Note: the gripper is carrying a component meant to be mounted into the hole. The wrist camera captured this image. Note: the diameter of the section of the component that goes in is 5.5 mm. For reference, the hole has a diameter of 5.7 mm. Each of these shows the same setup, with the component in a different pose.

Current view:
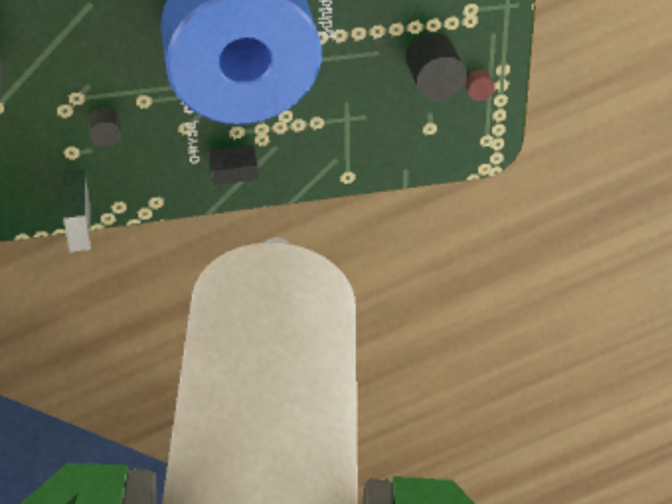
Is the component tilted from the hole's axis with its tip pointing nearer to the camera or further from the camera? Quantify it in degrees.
1° nearer
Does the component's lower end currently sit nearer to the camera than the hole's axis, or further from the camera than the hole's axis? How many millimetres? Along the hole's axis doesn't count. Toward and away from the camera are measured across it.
6.2 mm further
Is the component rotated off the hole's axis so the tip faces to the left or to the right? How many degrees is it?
11° right

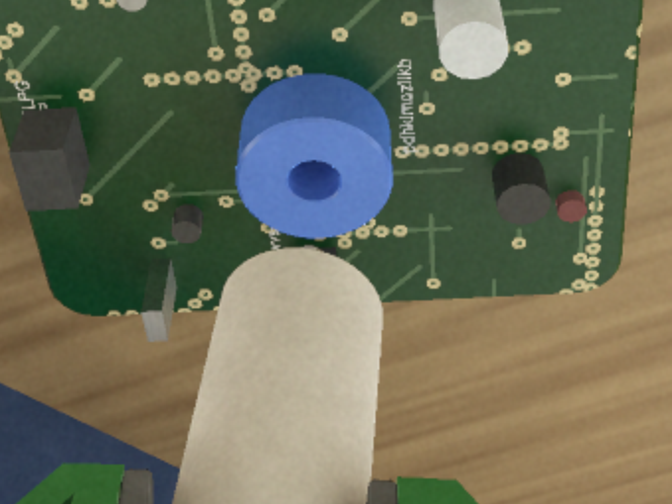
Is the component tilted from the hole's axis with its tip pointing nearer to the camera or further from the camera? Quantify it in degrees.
2° further
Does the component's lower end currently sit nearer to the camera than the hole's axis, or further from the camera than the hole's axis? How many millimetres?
4.2 mm nearer
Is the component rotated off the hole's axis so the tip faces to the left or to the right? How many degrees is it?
5° right

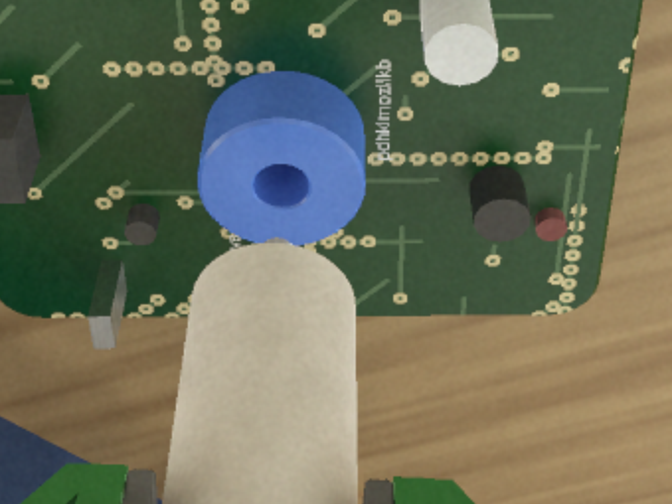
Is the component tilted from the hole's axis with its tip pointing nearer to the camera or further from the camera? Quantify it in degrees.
0°
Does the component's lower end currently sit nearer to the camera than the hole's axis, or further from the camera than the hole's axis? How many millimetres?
0.0 mm
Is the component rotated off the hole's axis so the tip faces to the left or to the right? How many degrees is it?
0°

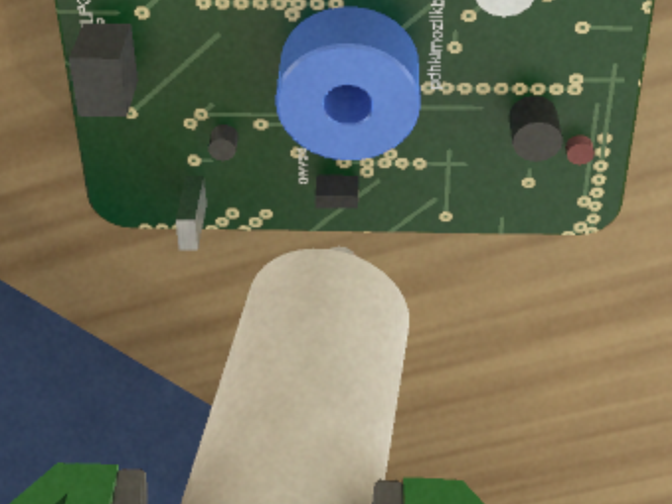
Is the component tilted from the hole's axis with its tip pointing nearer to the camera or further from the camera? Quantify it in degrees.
1° further
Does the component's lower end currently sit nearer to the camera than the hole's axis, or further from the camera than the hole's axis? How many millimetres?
4.0 mm nearer
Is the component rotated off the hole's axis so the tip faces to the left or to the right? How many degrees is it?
7° right

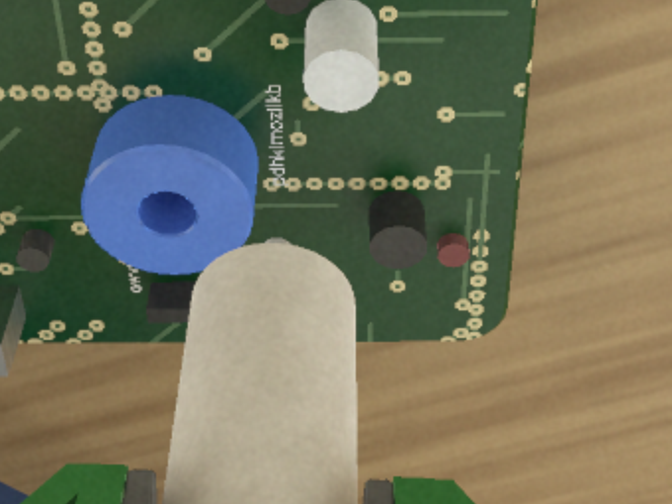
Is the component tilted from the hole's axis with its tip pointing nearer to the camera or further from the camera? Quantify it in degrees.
0°
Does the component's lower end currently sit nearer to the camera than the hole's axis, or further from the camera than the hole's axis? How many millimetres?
2.0 mm nearer
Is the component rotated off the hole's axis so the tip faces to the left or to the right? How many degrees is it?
0°

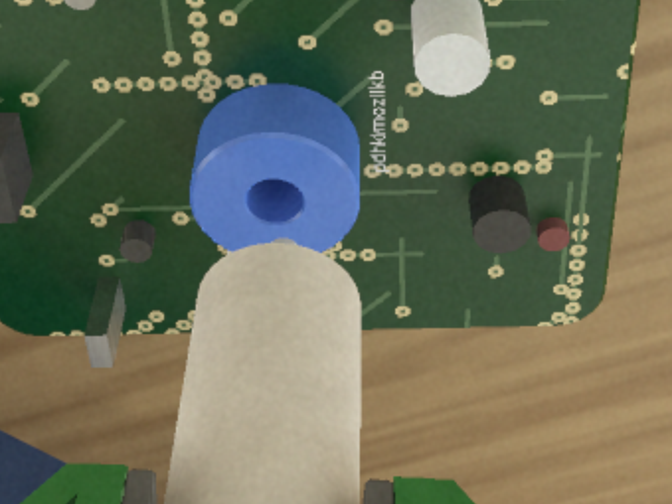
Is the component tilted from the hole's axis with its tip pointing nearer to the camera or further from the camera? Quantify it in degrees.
0°
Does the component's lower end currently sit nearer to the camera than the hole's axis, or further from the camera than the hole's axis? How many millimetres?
0.0 mm
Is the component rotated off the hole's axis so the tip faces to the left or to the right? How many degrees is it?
1° right

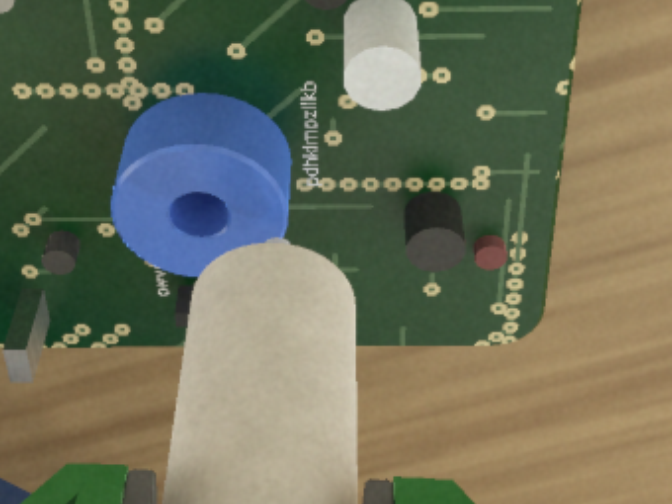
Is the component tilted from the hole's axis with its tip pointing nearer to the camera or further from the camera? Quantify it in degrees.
0°
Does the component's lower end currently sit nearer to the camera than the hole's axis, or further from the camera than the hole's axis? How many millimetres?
0.8 mm further
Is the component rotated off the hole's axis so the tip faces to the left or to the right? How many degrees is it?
0°

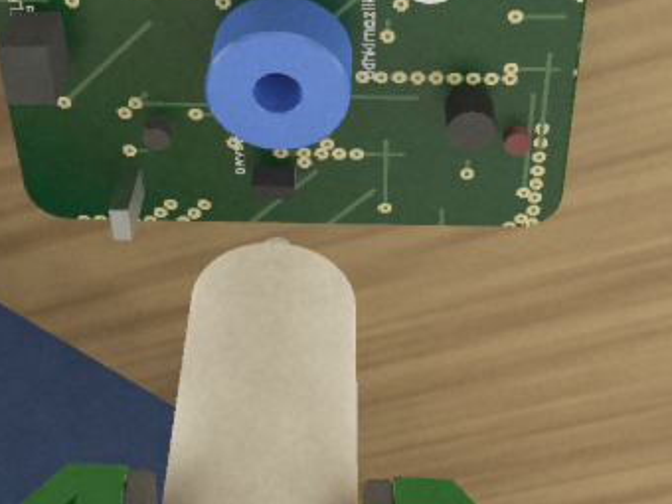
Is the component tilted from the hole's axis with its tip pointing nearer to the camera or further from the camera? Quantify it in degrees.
0°
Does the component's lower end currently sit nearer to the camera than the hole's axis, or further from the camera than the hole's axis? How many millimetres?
3.2 mm nearer
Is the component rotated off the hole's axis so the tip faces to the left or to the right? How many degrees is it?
2° left
